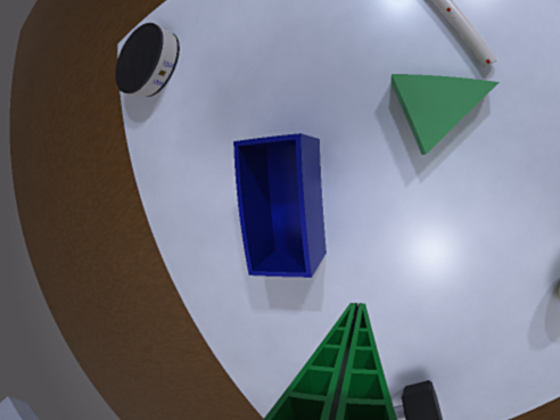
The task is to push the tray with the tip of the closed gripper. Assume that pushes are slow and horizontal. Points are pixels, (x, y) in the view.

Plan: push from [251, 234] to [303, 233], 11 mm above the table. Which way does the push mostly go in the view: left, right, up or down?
right

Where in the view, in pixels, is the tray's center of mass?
[285, 202]

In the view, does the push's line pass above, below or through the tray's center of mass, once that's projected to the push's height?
Below it

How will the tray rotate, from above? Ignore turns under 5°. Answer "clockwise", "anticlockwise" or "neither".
anticlockwise
